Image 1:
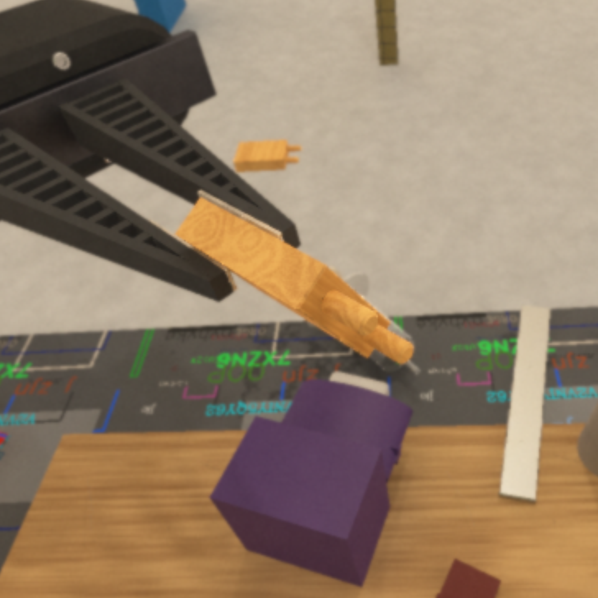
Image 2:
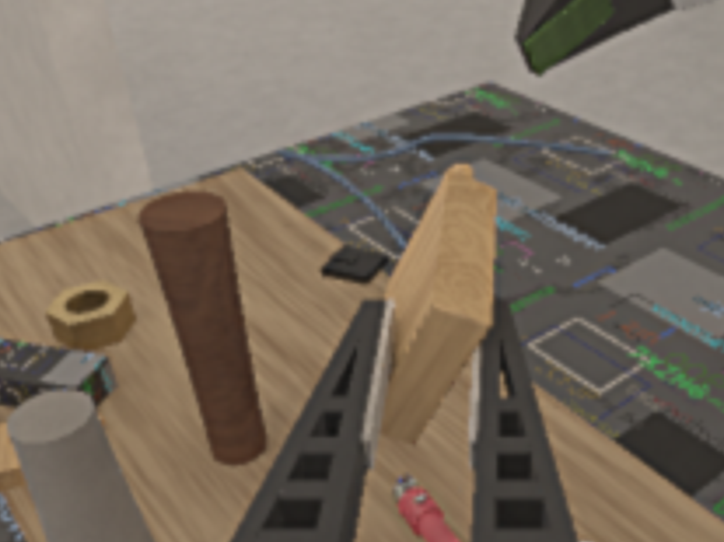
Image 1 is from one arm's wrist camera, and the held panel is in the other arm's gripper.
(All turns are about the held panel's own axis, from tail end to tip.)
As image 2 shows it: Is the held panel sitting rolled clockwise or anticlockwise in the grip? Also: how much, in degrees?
Clockwise, 27.2°

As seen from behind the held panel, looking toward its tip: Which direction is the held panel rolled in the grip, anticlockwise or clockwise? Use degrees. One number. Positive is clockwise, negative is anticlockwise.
+27.2
